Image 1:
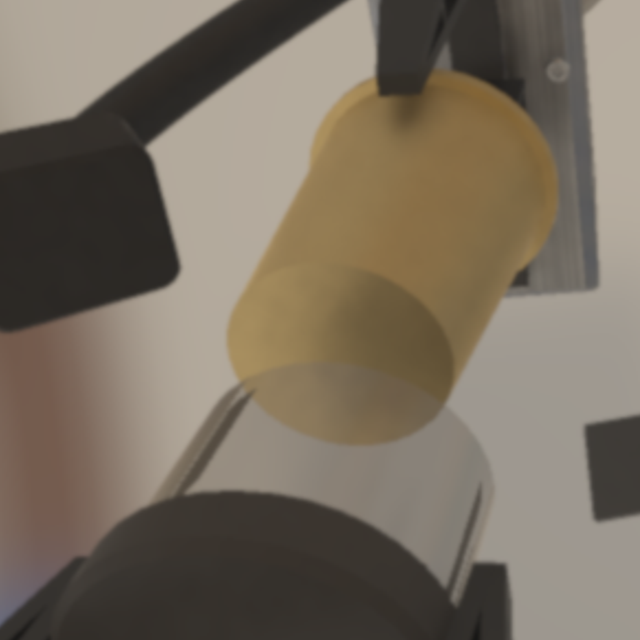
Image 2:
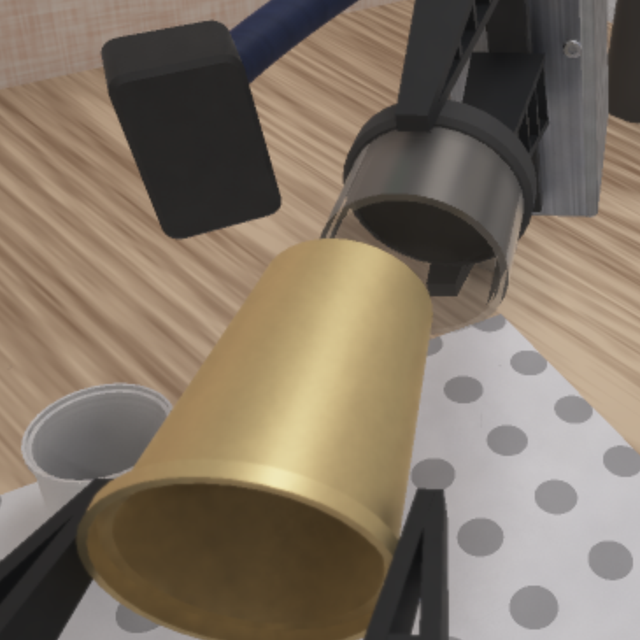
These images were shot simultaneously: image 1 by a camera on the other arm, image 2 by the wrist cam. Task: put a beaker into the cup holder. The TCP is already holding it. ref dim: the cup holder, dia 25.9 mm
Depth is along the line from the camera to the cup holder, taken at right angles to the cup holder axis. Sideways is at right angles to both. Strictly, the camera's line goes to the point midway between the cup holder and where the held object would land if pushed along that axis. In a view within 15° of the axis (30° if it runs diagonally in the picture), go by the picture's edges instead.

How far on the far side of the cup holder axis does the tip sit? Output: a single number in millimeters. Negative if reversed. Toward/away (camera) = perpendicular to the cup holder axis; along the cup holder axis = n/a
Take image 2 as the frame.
-1
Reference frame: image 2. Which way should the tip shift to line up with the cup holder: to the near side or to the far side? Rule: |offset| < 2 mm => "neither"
neither
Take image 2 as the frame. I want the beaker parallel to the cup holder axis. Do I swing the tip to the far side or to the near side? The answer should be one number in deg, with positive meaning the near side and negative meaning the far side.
+1
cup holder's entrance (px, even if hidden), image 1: (348, 478)
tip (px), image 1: (341, 358)
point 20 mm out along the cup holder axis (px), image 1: (407, 355)
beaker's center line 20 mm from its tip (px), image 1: (395, 259)
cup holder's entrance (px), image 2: (414, 268)
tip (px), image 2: (348, 303)
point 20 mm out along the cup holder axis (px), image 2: (380, 369)
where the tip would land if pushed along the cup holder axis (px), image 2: (369, 250)
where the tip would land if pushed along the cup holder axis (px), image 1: (302, 429)
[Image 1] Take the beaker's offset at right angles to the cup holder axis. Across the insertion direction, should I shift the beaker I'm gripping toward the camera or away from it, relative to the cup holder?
I should shift it away from the camera.
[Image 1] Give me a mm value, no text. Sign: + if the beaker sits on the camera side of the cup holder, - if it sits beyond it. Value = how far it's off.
4
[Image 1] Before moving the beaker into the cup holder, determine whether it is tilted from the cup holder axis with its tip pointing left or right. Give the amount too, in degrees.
0 degrees
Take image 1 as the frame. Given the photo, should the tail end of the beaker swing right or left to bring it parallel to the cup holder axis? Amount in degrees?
0 degrees
